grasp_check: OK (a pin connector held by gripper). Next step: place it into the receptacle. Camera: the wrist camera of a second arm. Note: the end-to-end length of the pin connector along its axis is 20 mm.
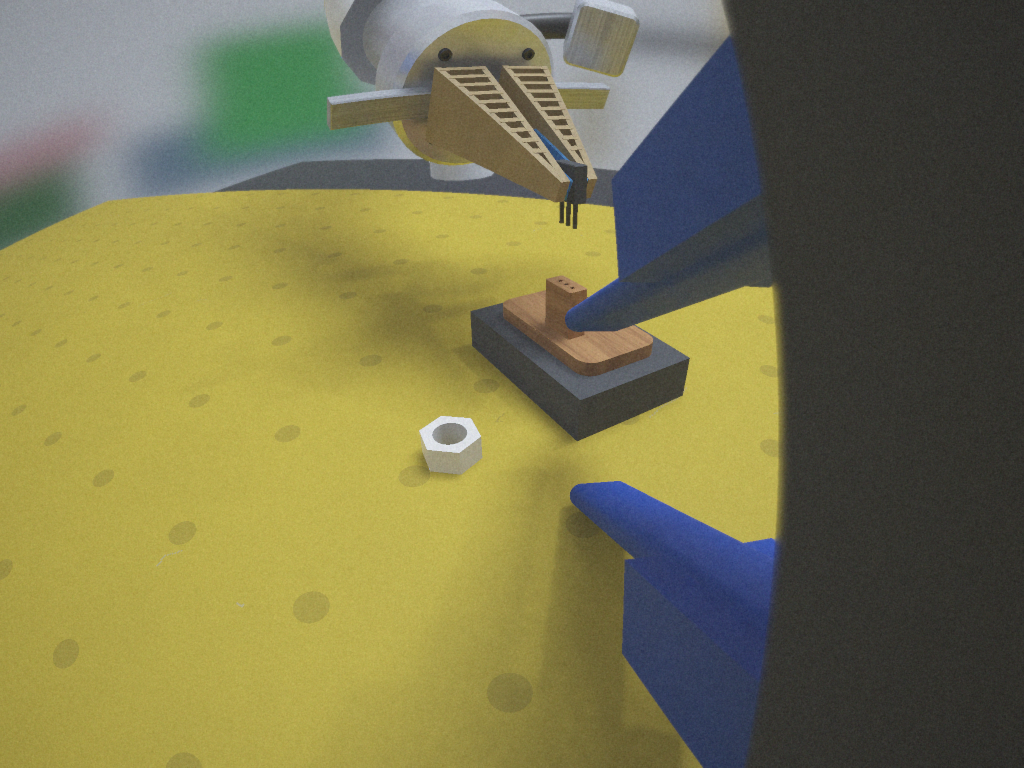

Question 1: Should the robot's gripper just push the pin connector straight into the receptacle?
Yes. It's lined up and straight, so guide it straight in.
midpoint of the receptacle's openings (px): (566, 283)
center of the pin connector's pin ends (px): (568, 225)
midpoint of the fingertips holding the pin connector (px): (576, 190)
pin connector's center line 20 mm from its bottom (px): (569, 163)
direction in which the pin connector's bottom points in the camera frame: [0.01, 0.84, 0.55]
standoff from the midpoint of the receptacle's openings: 20 mm
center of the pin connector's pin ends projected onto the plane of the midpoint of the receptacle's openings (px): (566, 283)
